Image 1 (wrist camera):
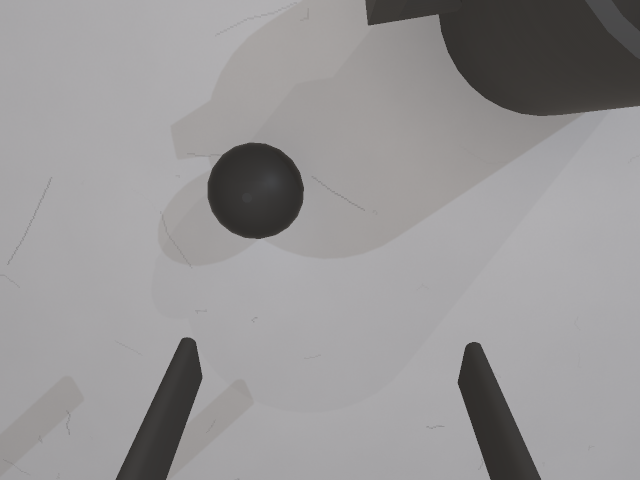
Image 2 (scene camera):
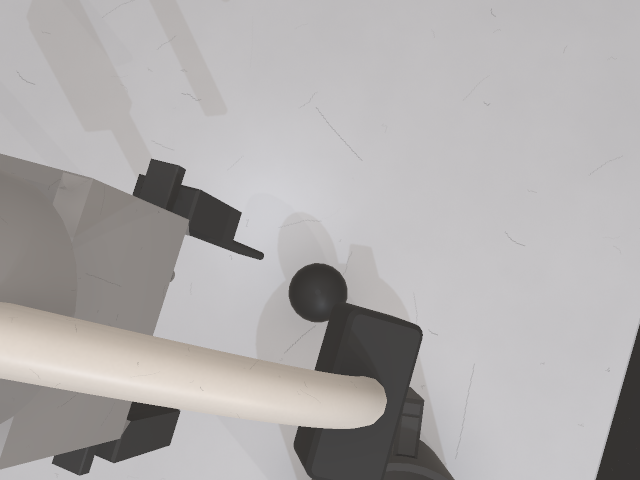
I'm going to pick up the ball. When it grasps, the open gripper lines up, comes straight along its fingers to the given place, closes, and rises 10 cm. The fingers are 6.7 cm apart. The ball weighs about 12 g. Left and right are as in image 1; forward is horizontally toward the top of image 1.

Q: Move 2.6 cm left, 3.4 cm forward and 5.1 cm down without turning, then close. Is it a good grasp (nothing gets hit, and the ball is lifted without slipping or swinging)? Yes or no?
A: Yes

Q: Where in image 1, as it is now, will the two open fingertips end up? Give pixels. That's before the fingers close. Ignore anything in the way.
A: (164, 201) and (350, 203)
